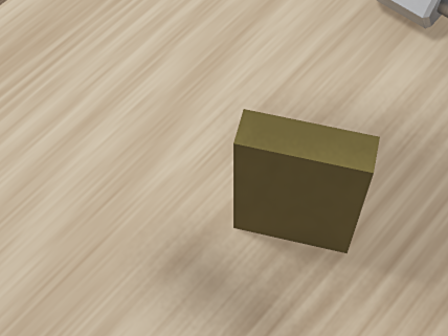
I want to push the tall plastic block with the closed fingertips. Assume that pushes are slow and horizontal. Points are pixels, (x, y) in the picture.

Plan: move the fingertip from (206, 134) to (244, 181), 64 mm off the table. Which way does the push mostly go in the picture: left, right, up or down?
down

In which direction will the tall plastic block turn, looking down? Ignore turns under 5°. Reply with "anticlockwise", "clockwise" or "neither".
anticlockwise
